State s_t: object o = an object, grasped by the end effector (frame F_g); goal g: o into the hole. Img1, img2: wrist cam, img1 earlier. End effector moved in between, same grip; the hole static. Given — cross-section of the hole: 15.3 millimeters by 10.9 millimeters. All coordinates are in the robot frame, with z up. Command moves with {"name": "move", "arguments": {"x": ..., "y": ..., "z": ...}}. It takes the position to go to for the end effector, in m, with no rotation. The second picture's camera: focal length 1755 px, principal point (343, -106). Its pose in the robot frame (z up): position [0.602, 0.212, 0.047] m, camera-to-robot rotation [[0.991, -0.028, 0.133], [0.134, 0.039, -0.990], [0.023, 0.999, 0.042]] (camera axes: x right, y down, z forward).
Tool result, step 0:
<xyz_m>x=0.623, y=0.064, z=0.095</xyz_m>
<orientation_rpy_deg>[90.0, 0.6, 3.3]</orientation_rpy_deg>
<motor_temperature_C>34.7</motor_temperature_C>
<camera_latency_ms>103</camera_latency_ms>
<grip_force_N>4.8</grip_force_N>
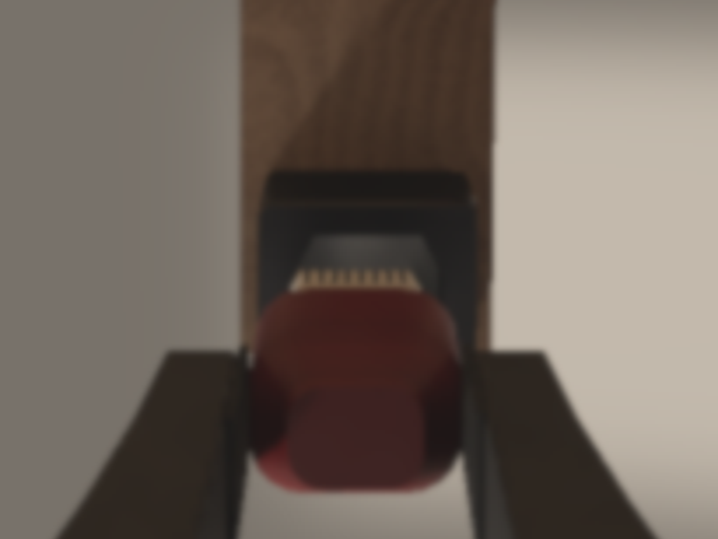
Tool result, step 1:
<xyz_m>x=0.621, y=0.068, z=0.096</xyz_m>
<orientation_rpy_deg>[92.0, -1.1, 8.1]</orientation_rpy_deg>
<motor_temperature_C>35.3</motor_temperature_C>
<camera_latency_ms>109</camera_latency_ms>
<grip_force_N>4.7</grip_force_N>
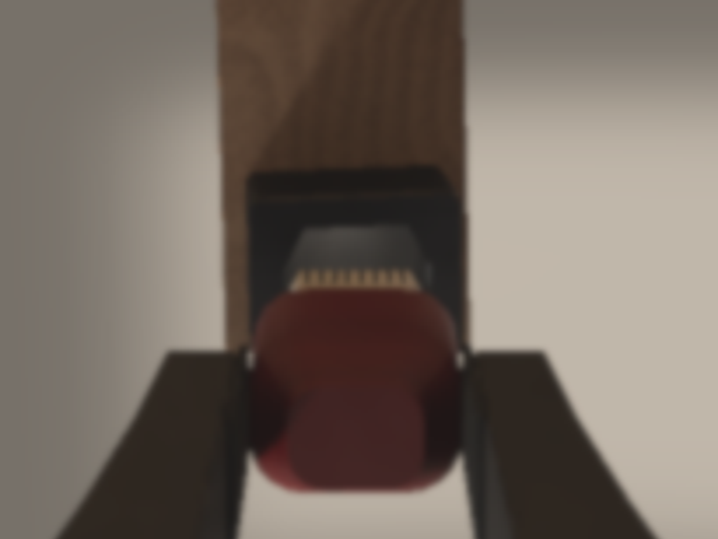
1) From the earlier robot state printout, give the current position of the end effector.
x=0.621, y=0.068, z=0.096
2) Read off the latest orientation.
[92.0, -1.1, 8.1]
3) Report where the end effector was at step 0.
x=0.623, y=0.064, z=0.095
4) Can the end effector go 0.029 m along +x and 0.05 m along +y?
{"name": "move", "arguments": {"x": 0.650, "y": 0.118, "z": 0.096}}
